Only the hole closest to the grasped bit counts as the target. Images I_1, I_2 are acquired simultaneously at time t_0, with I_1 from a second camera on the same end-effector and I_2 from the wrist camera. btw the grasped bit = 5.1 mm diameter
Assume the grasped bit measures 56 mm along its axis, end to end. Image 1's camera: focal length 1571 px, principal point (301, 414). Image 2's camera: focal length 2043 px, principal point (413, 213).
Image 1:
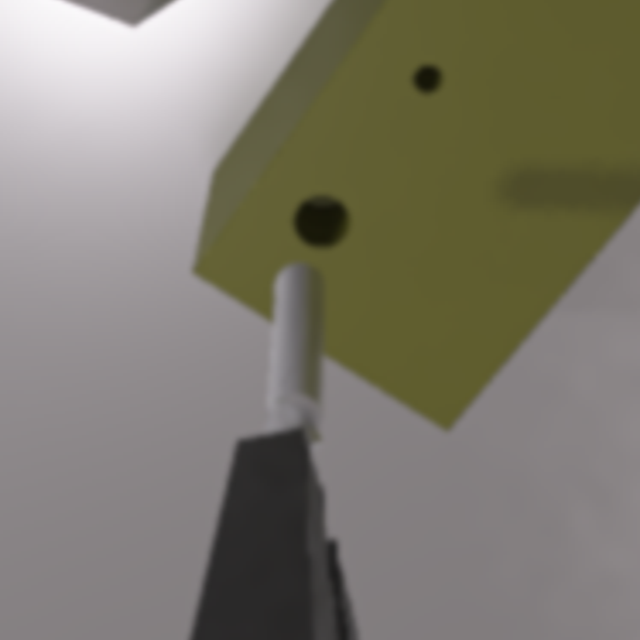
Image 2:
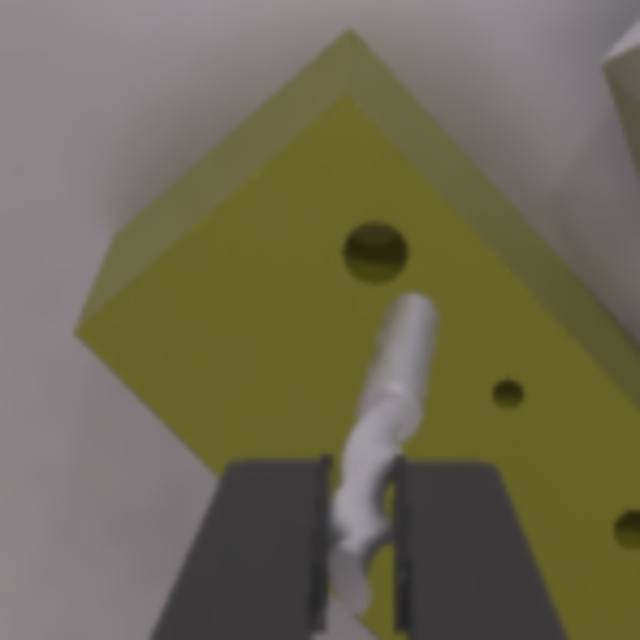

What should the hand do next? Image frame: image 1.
Tilt the grasped bit's tail end 5 degrees nearer to the camera, pivoting on its leading end. Move the grasped bit 2 mm to the right and 3 mm further from the camera. Then slide it straight in.
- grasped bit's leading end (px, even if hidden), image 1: (301, 282)
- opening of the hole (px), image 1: (321, 222)
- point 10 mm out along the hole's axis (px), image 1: (320, 255)
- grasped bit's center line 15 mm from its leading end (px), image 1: (297, 360)
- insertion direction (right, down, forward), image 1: [0.02, -0.48, 0.87]
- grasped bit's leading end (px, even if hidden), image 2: (411, 319)
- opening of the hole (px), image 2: (375, 253)
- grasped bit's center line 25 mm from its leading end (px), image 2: (388, 414)
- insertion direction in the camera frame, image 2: [-0.02, -0.28, 0.96]
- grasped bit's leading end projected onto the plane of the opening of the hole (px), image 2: (407, 242)
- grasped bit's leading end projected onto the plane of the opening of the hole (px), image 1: (305, 198)
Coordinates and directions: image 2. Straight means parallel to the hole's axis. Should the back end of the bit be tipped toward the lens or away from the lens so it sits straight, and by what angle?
Away from the lens, 2°
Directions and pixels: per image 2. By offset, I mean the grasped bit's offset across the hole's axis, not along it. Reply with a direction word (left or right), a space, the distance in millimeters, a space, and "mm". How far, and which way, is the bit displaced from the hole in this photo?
right 3 mm
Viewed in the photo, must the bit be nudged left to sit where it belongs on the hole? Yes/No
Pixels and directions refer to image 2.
Yes
